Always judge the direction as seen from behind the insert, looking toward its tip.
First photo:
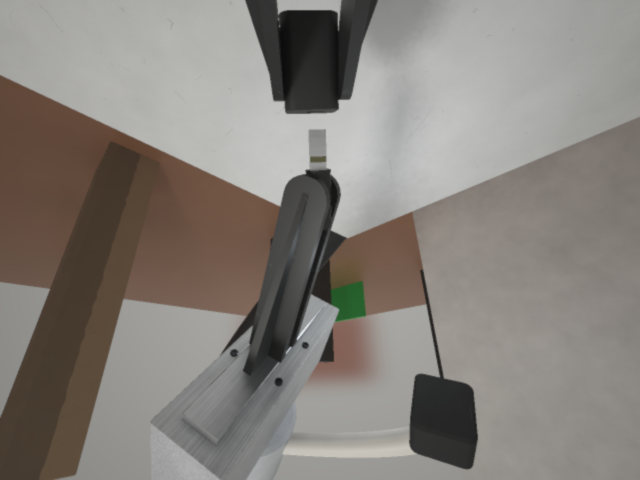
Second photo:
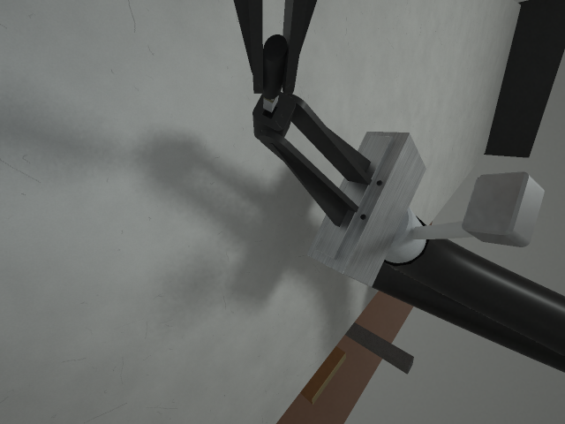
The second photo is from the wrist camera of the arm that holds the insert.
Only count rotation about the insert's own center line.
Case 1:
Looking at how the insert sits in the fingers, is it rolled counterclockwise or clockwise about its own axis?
Clockwise
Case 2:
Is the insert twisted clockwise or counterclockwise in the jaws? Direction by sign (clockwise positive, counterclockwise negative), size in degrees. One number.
29
